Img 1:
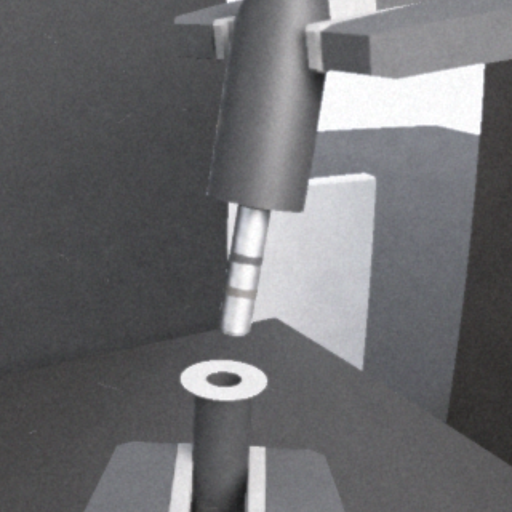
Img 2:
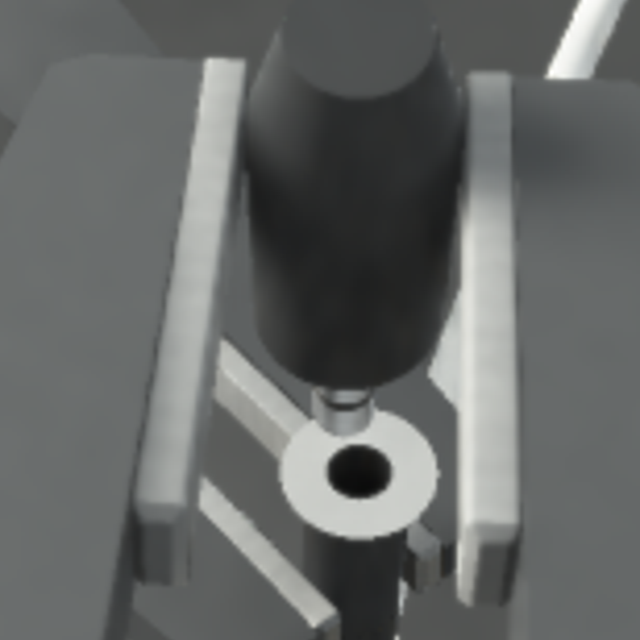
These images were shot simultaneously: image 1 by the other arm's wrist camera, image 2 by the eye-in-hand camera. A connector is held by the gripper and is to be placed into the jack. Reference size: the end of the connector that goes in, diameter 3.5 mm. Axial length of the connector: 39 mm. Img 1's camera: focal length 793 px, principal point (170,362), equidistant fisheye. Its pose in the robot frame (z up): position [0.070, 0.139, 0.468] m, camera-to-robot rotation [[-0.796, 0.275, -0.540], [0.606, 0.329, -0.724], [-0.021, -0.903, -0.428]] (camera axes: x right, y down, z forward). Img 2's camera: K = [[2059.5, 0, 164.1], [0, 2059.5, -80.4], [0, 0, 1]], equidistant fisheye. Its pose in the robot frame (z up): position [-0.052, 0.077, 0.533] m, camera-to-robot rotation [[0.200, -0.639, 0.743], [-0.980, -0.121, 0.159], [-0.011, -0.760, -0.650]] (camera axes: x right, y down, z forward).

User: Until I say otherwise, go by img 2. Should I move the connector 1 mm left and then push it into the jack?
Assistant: Not yet. That move goes the wrong way. Swing the connector's tail end 11 degrees to the far side, pivoting on its leading end. Shift the connector 1 mm right. Then push it straight in.

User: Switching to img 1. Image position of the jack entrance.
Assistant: (223,379)

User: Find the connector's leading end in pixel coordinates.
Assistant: (233,332)

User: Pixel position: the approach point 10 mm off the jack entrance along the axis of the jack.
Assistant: (227,294)

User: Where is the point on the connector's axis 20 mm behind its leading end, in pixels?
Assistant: (264,144)

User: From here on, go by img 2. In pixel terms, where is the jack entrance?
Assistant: (359,472)

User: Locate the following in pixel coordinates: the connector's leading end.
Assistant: (343,413)

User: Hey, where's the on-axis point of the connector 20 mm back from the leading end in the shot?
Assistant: (350,249)

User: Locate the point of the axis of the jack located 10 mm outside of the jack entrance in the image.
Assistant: (365,376)

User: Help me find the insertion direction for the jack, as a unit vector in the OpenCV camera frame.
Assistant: [0.04, 0.75, 0.66]

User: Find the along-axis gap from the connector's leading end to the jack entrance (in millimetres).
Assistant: 6

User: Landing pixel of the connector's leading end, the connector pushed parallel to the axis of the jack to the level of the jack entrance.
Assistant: (340,470)

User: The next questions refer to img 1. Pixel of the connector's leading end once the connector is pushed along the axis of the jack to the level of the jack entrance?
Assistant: (230,383)
